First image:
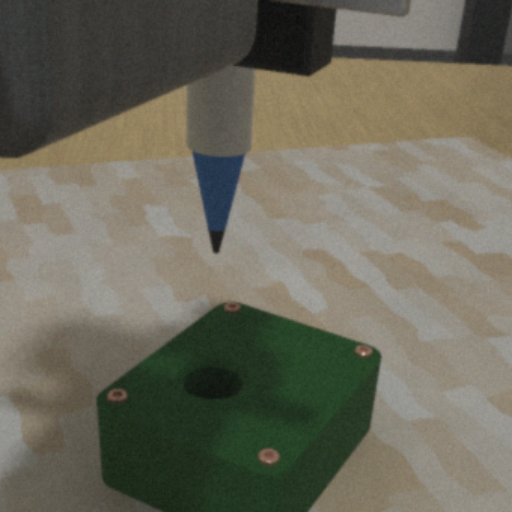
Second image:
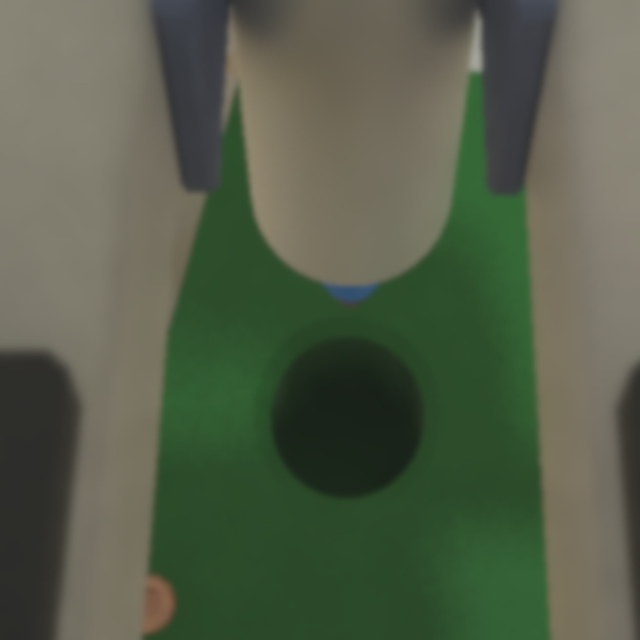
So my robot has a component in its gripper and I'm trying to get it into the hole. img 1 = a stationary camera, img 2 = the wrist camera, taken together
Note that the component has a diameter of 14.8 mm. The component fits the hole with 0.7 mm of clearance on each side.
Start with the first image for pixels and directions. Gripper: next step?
It's lined up and straight, so guide it straight in.
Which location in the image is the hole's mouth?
(212, 378)
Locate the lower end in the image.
(216, 252)
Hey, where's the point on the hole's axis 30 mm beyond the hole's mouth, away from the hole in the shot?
(215, 278)
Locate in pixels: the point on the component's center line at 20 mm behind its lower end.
(218, 172)
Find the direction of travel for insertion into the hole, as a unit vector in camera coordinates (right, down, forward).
[-0.07, 0.84, 0.54]
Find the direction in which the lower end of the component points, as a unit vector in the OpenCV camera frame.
[-0.07, 0.84, 0.54]
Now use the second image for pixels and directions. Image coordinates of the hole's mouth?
(347, 411)
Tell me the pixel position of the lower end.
(350, 299)
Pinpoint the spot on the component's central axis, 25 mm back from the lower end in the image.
(351, 192)
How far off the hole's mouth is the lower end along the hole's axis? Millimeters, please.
37.3 mm
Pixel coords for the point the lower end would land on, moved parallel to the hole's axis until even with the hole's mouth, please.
(349, 414)
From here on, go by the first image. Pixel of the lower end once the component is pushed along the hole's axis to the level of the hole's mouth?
(212, 378)
